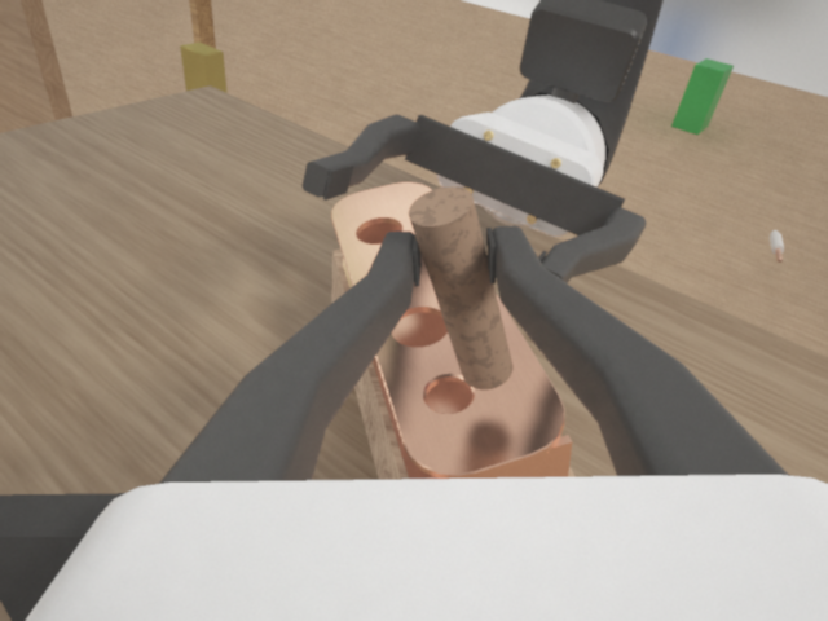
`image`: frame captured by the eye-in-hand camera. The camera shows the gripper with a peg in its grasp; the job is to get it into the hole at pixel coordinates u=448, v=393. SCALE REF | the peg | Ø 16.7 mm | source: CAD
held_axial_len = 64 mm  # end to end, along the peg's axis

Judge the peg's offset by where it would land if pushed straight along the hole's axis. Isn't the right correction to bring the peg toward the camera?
No
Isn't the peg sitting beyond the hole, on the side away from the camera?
No
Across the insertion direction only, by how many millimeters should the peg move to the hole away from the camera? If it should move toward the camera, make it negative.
+6.6 mm
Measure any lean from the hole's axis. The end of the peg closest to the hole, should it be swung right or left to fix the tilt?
It should be swung left.
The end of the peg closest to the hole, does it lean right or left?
It leans right.
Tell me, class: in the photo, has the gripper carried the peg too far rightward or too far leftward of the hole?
It has carried it too far rightward.
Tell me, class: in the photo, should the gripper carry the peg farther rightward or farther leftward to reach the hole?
It should carry it farther leftward.
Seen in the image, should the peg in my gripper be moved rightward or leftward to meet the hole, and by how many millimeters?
Leftward, 13.5 mm
